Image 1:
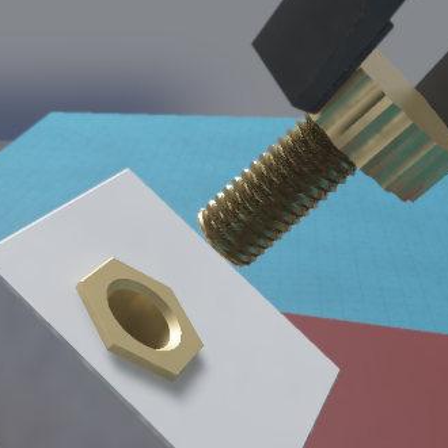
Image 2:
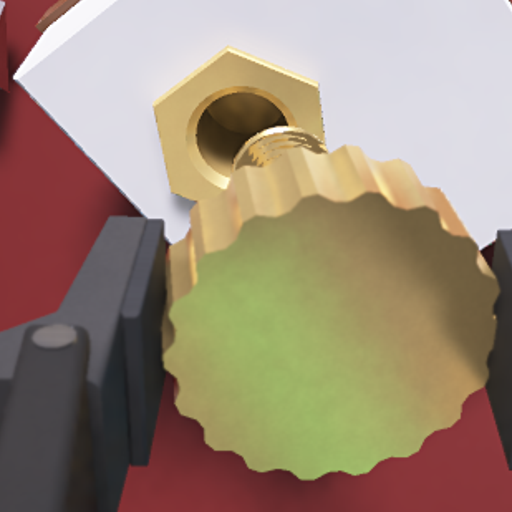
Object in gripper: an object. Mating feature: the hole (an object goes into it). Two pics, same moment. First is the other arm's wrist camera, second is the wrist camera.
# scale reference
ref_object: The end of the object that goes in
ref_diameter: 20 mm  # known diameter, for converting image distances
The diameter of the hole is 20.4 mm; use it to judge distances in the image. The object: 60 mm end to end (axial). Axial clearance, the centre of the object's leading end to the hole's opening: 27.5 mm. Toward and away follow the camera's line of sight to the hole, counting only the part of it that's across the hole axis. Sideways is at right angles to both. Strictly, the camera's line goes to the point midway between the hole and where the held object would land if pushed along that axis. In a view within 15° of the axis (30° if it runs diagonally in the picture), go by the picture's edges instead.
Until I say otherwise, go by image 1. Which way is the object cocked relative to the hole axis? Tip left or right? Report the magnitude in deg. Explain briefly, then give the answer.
Tip at [222, 239]
50 mm back along its center line: [365, 111]
If it were straight, that would be at [351, 102]
The difference has a component of 17.5 px right
At about 4.16 px/mm, that's 17.5 / 4.16 = 4.2 mm
Its rear end leans asin(4.2 / 50) = 5° that way, so its tip points left
Answer: 5° left
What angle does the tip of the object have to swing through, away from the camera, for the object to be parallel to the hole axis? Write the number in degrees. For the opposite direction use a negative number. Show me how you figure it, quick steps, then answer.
Tip at [222, 239]
50 mm back along its center line: [365, 111]
If it were straight, that would be at [351, 102]
The difference has a component of 4.1 px away from the camera
At about 1.05 px/mm, that's 4.1 / 1.05 = 3.9 mm
Its rear end leans asin(3.9 / 50) = 4° that way, so its tip points towards the camera
Answer: 4
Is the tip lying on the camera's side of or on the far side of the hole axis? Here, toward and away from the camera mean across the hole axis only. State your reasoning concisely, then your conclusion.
Image 1: tip at [222, 239], hole at [144, 313]
Image 2: tip at [283, 172], hole at [243, 140]
Let g be the gap along the axis, d the offset away from image 1's camera, and s the offset to the right in image 1
s ≈ 1.8 mm
In image 1 it looks 28.1 mm out along the axis: 0.85 g + 0.53 d = 28.1
In image 2 it looks 5.5 mm out along the axis: 0.36 g - 0.64 d + 0.68 s = 5.5
Solving: g = 27.6 mm, d = 8.8 mm
Answer: far side
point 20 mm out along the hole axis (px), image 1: [189, 265]
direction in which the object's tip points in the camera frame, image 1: [-0.67, 0.64, 0.36]
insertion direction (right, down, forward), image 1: [-0.59, 0.69, 0.43]
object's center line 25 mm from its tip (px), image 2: [302, 233]
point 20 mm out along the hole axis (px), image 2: [241, 177]
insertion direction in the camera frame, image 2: [-0.08, -0.49, 0.87]
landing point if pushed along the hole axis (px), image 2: [281, 121]
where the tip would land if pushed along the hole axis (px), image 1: [161, 305]
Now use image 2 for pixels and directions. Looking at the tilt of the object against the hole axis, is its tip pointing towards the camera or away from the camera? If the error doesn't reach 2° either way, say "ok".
ok
